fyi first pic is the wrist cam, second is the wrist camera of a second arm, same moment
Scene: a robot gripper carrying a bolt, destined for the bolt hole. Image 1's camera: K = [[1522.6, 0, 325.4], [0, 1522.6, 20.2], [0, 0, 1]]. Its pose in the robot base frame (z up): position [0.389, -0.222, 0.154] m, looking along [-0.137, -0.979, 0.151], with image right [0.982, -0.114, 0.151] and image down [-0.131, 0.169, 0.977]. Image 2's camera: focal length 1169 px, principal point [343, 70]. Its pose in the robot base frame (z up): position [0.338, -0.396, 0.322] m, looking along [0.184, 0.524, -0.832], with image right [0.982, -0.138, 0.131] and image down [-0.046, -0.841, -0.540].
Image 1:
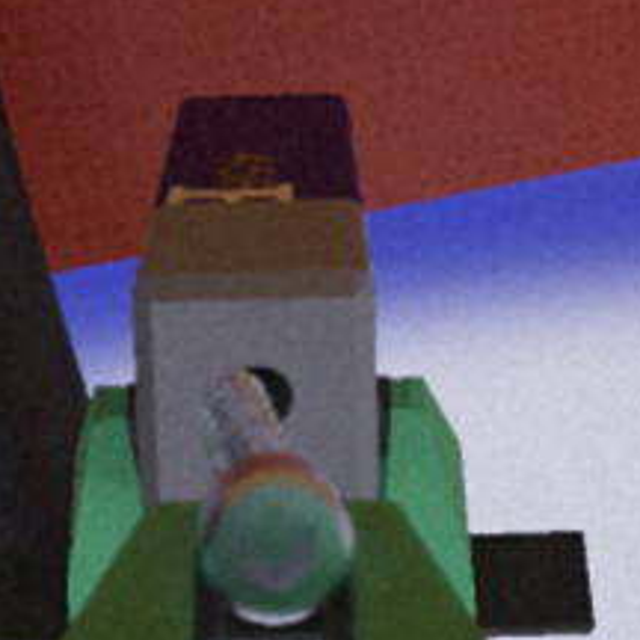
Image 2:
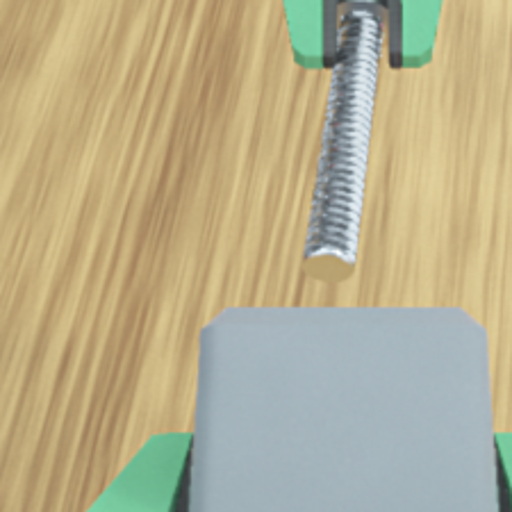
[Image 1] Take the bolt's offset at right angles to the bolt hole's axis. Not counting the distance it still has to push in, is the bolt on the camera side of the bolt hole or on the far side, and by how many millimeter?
On the camera side, 6 mm.
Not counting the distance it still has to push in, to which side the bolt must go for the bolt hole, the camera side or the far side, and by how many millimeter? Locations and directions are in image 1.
To the far side, 6 mm.
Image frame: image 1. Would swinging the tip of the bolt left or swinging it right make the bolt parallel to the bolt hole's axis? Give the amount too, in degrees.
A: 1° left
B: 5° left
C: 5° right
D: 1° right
C
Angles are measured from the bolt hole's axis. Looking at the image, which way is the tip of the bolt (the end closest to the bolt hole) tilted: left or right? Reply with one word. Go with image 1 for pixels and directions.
left
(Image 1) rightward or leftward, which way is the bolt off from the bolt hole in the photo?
leftward
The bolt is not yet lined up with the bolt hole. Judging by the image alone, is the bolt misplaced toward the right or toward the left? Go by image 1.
Toward the left
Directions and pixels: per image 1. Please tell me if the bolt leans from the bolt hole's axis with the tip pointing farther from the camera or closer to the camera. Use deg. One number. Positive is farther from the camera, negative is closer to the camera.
+15
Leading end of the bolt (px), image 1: [232, 401]
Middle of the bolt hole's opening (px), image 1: [258, 397]
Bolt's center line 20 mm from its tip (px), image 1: [249, 457]
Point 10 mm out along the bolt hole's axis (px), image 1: [256, 448]
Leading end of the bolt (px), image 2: [327, 268]
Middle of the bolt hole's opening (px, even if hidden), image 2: [346, 367]
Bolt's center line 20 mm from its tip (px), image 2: [347, 127]
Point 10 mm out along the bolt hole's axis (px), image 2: [346, 270]
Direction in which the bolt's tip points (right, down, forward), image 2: [-0.11, 0.72, -0.69]
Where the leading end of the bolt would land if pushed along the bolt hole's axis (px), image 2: [327, 382]
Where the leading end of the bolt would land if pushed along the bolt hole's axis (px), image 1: [236, 343]
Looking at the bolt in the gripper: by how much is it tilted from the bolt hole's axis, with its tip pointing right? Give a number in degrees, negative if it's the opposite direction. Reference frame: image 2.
-6
